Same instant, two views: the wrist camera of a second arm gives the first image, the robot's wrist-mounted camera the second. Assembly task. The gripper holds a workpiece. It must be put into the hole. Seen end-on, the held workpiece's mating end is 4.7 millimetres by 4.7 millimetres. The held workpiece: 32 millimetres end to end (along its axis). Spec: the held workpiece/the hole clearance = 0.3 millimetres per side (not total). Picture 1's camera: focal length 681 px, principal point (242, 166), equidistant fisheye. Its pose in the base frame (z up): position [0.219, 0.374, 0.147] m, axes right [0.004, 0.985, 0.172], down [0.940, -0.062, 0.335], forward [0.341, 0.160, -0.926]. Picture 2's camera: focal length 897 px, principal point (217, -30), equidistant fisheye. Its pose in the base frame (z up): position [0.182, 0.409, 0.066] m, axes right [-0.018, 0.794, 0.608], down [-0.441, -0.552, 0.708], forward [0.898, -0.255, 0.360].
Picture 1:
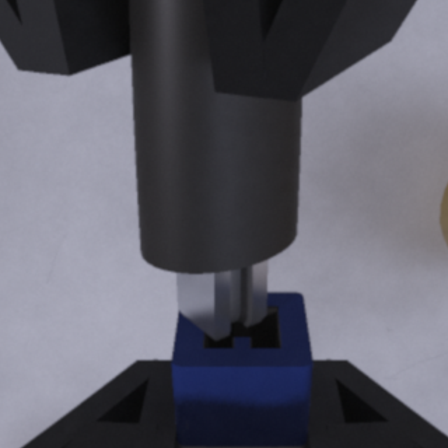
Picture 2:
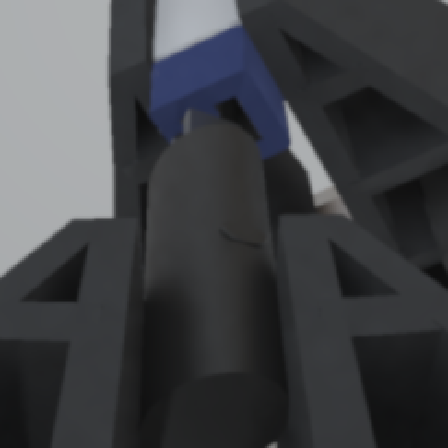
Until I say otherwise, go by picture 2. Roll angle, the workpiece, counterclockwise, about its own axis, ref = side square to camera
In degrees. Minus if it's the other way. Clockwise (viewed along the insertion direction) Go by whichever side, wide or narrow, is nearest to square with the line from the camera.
-25

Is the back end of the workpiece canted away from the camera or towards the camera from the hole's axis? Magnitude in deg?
1 degree towards

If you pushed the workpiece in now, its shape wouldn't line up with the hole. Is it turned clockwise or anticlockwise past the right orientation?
It's turned anticlockwise past it.

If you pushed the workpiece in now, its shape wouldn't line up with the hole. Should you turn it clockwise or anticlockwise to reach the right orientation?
Turn it clockwise.

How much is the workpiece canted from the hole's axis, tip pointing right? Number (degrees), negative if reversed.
0

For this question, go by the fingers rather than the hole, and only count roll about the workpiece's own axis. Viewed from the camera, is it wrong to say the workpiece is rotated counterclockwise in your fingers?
Yes

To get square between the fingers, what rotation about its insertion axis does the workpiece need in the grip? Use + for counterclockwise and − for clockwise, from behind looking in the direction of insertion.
25°

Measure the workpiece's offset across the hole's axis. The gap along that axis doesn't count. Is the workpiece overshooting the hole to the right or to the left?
left
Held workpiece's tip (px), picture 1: (221, 319)
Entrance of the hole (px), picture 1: (242, 326)
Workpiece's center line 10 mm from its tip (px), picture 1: (220, 196)
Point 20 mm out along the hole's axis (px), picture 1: (242, 56)
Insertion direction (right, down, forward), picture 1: [0.00, 0.93, 0.36]
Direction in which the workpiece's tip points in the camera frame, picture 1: [-0.01, 0.94, 0.35]
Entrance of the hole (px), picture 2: (221, 129)
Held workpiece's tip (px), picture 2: (203, 132)
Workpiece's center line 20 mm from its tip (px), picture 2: (208, 296)
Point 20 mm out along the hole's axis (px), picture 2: (232, 296)
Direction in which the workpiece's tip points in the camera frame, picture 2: [-0.03, -0.44, 0.90]
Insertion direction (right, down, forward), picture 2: [-0.03, -0.46, 0.89]
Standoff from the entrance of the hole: 0.2 mm
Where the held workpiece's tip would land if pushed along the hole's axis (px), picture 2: (203, 130)
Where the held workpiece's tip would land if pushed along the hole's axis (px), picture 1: (221, 321)
